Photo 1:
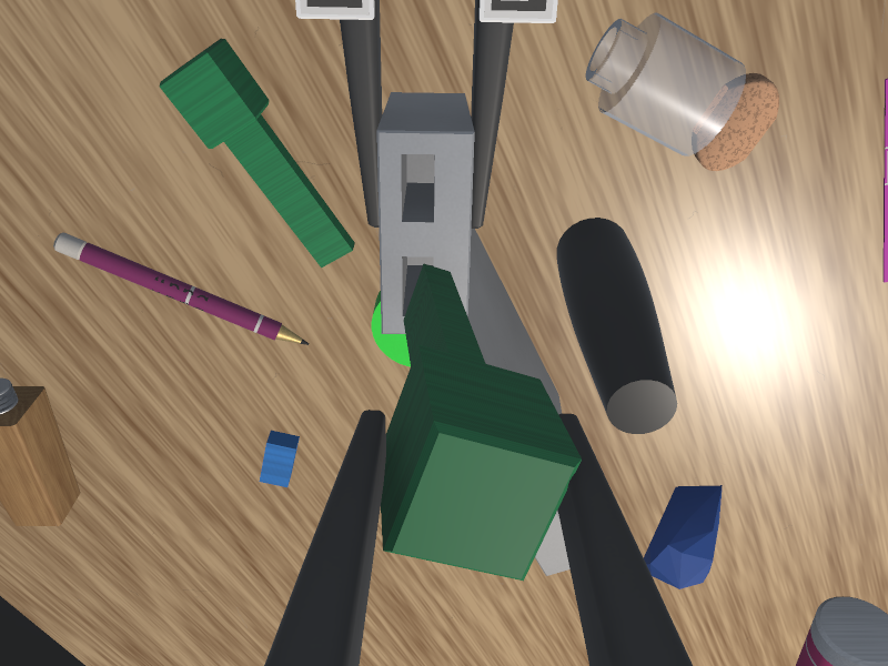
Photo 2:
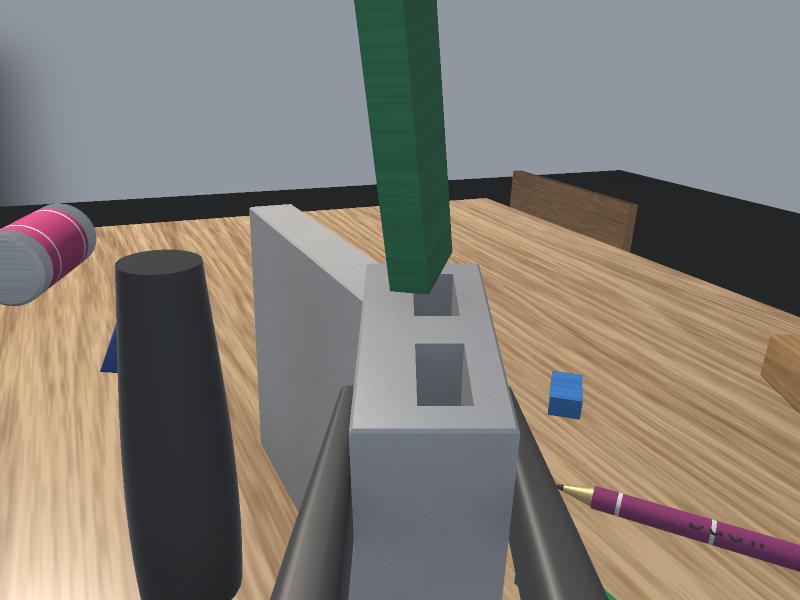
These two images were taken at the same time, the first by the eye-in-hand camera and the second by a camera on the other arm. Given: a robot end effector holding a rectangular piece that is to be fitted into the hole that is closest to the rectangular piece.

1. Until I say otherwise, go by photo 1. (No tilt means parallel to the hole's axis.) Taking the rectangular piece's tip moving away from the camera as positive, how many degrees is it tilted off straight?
3.8°
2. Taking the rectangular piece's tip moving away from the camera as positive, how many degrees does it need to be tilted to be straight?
-3.8°
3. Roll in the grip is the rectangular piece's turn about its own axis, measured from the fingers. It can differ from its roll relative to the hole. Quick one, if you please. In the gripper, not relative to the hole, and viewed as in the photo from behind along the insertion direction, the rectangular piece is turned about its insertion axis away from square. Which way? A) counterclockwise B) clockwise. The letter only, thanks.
B
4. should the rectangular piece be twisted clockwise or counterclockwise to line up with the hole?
counterclockwise
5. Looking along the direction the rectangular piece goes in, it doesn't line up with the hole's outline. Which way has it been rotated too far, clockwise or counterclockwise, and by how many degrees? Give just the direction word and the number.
clockwise 18.8
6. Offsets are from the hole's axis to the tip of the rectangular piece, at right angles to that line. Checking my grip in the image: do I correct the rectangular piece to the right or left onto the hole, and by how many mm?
Left, 2.3 mm
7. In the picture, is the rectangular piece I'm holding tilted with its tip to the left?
Yes
